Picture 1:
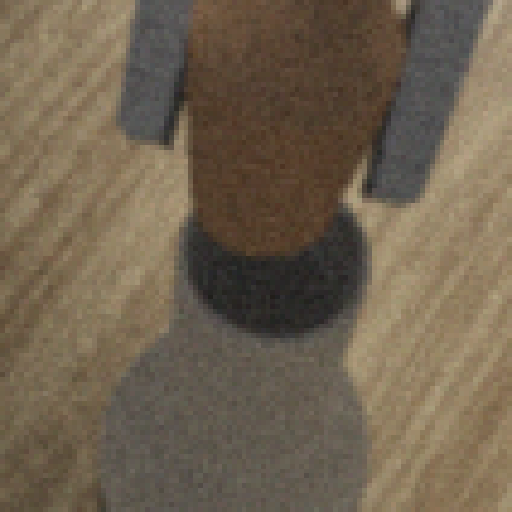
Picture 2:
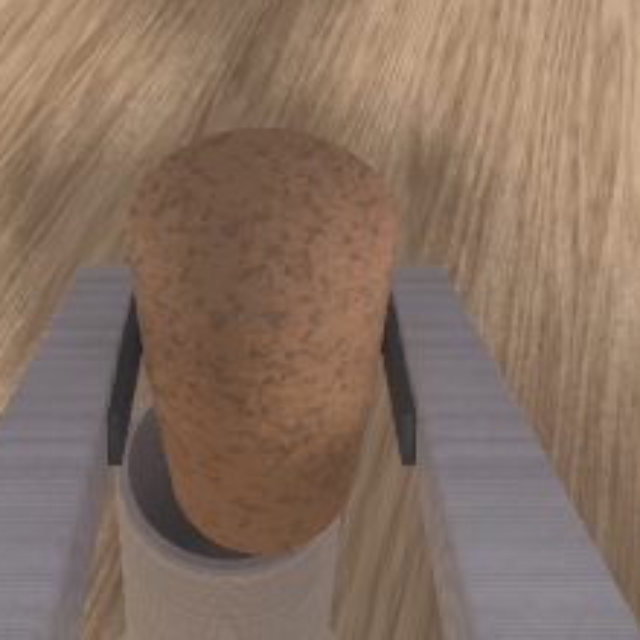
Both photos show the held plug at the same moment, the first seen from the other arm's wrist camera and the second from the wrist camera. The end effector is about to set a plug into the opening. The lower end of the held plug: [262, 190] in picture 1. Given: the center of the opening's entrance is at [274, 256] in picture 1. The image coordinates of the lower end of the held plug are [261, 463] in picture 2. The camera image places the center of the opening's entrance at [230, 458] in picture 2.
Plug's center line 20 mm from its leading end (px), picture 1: [282, 102]
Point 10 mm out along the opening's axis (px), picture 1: [282, 218]
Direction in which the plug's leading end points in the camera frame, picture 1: [-0.04, 0.41, 0.91]
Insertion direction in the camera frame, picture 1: [-0.02, 0.41, 0.91]
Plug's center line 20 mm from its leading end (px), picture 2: [261, 326]
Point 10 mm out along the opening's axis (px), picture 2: [231, 396]
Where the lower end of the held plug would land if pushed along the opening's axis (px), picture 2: [260, 503]
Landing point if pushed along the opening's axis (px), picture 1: [258, 215]

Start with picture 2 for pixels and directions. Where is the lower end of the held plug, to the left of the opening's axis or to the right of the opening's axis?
Right

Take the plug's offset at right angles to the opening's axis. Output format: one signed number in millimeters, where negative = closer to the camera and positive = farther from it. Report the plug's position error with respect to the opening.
-4.8

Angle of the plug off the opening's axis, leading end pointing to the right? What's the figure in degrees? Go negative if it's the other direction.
+1.3
